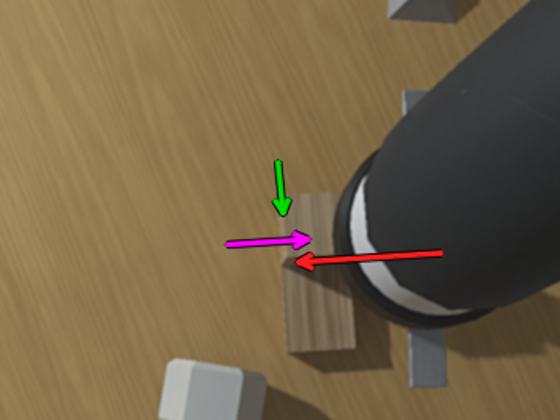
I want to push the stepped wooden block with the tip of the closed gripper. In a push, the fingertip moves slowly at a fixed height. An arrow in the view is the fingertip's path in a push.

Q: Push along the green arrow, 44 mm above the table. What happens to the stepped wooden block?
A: It slides, and turns counterclockwise by about 10° (seen from above).
